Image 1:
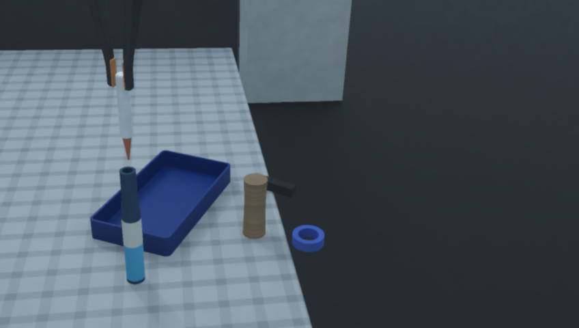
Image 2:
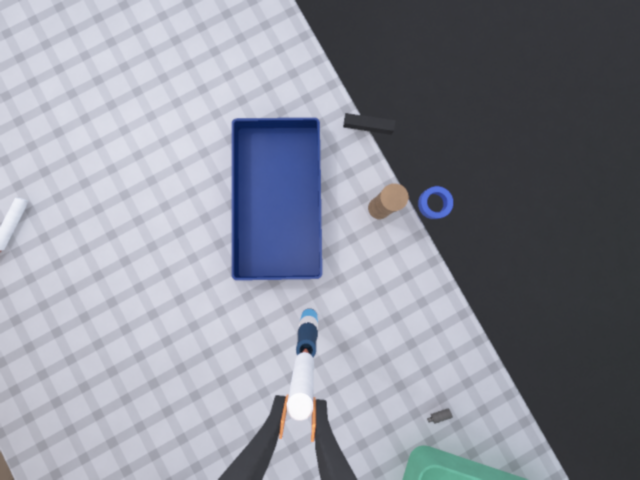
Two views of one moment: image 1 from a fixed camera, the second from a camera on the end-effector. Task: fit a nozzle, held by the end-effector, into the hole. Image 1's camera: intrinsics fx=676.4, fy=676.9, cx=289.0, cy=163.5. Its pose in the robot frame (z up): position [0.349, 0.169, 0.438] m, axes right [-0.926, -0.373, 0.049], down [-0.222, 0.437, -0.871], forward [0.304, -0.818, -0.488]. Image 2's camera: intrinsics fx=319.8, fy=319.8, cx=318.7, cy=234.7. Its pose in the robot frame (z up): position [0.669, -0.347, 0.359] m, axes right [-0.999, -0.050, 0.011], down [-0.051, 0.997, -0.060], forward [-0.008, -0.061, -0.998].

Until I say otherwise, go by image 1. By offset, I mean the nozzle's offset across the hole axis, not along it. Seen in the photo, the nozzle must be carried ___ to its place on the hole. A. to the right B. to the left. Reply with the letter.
B

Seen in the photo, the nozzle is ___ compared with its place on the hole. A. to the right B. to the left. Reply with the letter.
A

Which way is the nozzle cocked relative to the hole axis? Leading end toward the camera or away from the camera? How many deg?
0 degrees

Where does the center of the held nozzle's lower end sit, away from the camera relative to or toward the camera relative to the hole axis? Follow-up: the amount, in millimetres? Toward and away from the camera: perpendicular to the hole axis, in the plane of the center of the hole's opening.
Away, 2.4 mm

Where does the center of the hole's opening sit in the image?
(127, 170)

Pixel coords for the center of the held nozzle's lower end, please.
(128, 159)

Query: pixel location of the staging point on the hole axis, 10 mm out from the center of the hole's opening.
(126, 160)

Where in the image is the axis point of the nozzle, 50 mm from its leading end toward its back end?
(124, 109)

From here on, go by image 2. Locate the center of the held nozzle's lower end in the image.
(305, 350)

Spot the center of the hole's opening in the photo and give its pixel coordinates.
(306, 350)

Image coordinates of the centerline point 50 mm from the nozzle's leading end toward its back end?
(302, 378)

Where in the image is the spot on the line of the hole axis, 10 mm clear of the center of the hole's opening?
(305, 354)

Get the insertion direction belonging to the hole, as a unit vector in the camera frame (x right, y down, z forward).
[-0.01, 0.06, 1.00]

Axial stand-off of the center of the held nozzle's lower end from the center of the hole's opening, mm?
9.7 mm

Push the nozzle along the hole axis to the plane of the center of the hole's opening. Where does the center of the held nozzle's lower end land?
(306, 346)

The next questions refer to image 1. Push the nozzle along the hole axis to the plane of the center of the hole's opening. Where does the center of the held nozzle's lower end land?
(129, 168)

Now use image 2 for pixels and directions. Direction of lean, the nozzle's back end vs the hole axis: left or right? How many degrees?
0 degrees
